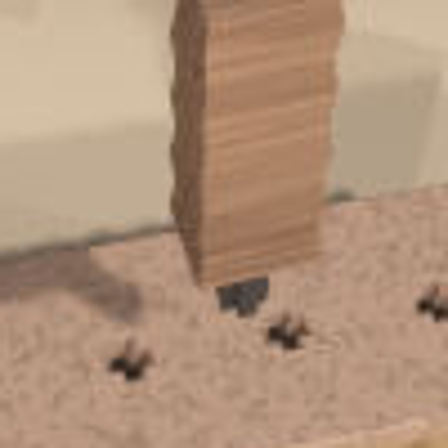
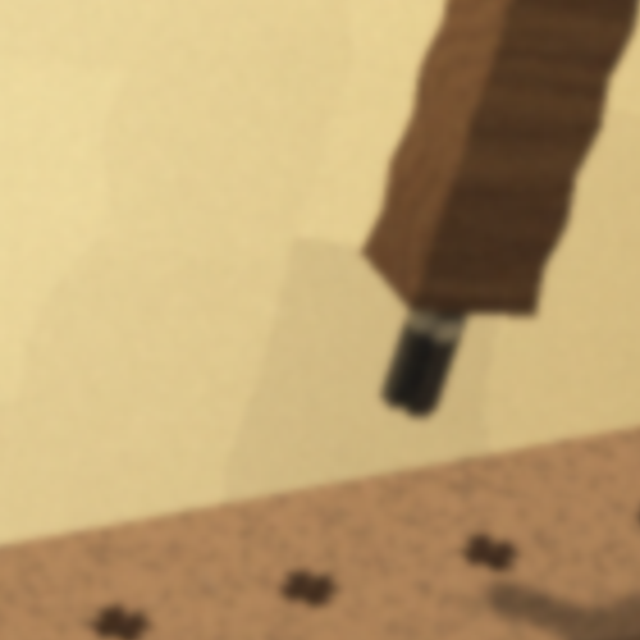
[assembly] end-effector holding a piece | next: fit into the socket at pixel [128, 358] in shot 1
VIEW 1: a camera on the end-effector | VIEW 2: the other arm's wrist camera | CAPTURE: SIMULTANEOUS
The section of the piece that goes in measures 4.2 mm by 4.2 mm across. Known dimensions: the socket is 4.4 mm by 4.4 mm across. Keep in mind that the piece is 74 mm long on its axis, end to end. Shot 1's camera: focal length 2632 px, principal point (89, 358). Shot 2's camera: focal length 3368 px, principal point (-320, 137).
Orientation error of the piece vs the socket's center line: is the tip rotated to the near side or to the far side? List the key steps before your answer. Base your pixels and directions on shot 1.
If it were straight, the piece would be seen about 37° from end-on
It's seen about 31° from end-on
Its back end leans 37 - 31 = 6° to the near side, so its tip points to the far side
Answer: far side
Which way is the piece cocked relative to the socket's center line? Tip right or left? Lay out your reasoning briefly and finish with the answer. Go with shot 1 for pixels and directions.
Tip at (241, 298)
30 mm back along its center line: (251, 98)
If it were straight, that would be at (323, 81)
The difference has a component of 62.2 px left
At about 12.77 px/mm, that's 62.2 / 12.77 = 4.9 mm
Its back end leans asin(4.9 / 30) = 9° that way, so its tip points right
Answer: right
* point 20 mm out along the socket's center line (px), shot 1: (170, 230)
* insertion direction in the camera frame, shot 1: [-0.17, 0.55, 0.82]
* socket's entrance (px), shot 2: (491, 552)
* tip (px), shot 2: (407, 404)
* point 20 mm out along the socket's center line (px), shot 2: (522, 337)
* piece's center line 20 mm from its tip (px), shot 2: (483, 176)
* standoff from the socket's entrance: 13.0 mm
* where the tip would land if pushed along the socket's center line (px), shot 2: (390, 541)
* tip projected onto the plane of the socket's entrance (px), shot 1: (211, 378)
